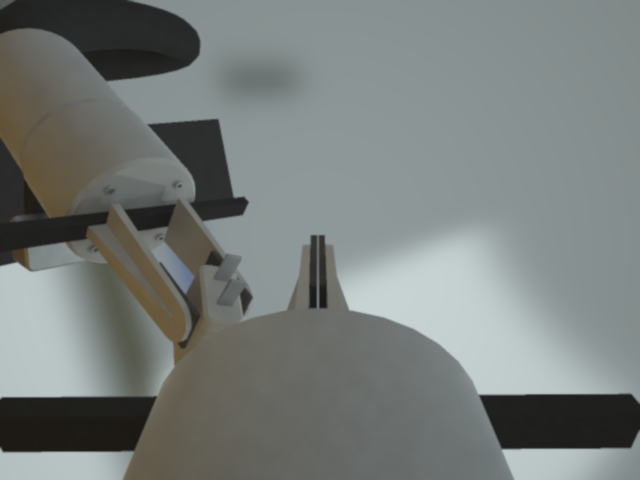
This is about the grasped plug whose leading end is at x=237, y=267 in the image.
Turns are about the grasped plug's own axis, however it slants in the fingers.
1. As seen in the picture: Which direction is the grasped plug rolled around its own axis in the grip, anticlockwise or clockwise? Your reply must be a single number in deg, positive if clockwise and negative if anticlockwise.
27.3
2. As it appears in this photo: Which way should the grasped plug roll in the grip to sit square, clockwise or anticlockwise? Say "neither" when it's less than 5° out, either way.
anticlockwise
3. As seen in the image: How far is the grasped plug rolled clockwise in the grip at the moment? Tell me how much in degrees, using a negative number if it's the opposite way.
27.3
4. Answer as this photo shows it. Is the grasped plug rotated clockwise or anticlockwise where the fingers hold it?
clockwise
